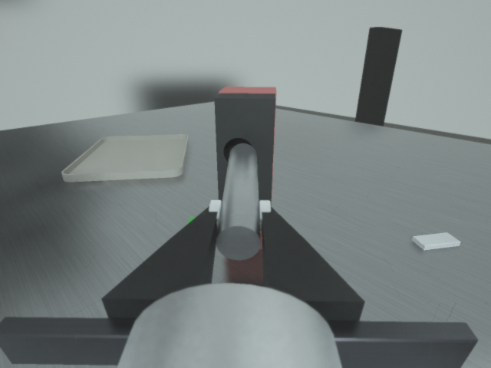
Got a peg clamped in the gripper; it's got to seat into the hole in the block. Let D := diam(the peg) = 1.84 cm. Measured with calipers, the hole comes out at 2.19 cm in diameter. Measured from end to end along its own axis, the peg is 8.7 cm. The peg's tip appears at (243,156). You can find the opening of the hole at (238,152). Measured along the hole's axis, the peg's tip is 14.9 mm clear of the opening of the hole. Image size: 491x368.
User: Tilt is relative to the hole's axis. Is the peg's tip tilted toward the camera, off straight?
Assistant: Yes.
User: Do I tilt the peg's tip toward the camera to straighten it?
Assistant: No.
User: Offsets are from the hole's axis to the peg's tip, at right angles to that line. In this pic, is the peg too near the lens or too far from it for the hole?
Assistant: Too near
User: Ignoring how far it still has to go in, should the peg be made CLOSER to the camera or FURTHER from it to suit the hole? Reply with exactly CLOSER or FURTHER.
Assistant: FURTHER
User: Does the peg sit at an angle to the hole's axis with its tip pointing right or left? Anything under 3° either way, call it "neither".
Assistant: Left
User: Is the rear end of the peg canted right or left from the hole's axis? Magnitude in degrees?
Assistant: 5° right
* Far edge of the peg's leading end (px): (239,167)
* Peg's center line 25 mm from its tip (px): (242,173)
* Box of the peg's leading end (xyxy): [229, 143, 256, 168]
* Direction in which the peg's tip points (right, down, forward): [0.02, -0.50, 0.87]
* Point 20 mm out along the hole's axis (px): (235,162)
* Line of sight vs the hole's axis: 19°
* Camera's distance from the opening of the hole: 21.3 cm
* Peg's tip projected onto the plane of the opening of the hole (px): (244,149)
